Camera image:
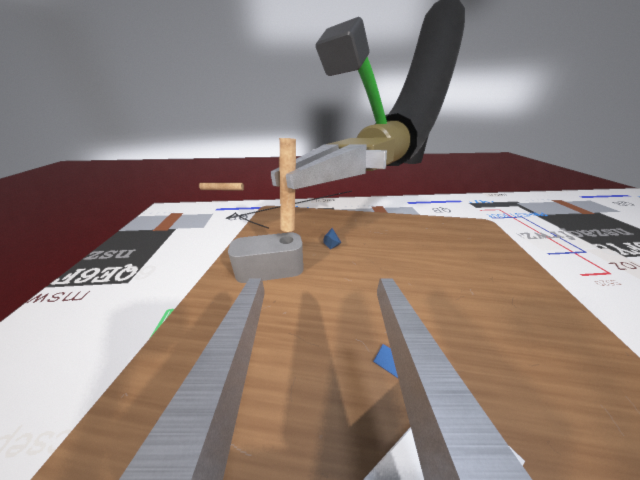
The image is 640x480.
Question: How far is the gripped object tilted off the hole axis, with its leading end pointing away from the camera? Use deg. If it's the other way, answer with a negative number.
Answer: -5
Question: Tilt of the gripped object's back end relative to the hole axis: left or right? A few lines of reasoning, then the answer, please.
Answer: Leading end at [287, 228]
50 mm back along its center line: [287, 179]
If it were straight, that would be at [283, 180]
The difference has a component of 4.6 px right
At about 1.1 px/mm, that's 4.6 / 1.1 = 4.2 mm
Its back end leans asin(4.2 / 50) = 5° that way, so its leading end points left
=> right
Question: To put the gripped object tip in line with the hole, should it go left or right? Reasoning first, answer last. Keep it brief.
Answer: Leading end at [287, 228], hole at [286, 240]
Gap along the axis ≈ 12.2 mm
Pushed straight in, it lands at [288, 238]
Its miss has a component of 2.3 px right
Scale that way ≈ 0.95 px/mm
Offset = 2.3 / 0.95 = 2.4 mm
=> left
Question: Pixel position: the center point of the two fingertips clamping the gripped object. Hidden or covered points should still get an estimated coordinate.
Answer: [280, 180]
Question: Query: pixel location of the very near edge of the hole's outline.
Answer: [286, 244]
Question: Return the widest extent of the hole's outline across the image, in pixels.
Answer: 14 px
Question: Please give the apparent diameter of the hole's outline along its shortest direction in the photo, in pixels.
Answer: 8 px
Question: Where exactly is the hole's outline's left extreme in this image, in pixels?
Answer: [279, 240]
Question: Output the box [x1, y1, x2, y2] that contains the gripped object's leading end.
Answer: [280, 225, 294, 231]
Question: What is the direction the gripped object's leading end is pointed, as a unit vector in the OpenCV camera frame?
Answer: [-0.07, 0.87, 0.49]
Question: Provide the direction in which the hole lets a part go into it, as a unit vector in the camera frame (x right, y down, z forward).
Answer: [0.00, 0.82, 0.57]
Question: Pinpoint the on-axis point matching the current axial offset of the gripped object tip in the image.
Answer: [285, 230]
